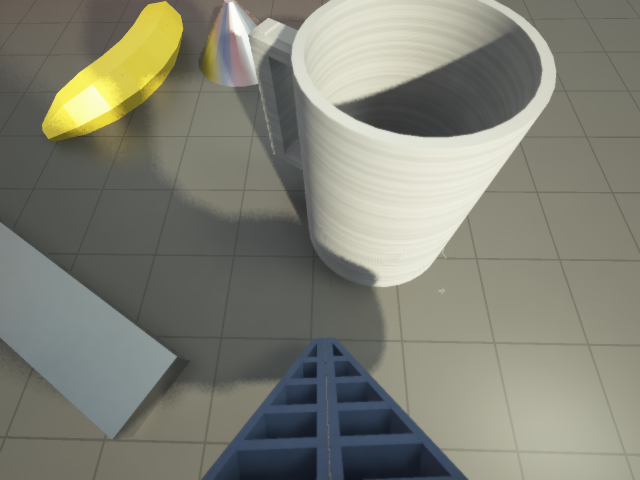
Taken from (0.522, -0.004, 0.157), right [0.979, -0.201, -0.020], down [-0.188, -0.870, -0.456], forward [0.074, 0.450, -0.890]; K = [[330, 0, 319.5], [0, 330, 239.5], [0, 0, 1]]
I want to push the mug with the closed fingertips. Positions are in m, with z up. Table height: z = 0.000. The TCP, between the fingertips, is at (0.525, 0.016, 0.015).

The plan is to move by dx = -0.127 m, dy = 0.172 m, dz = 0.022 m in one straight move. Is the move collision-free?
Yes

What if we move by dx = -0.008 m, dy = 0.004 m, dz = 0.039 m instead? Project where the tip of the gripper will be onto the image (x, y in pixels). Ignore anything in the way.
(296, 328)

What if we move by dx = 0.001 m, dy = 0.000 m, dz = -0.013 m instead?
(326, 358)

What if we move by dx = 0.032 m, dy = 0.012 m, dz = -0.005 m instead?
(389, 313)
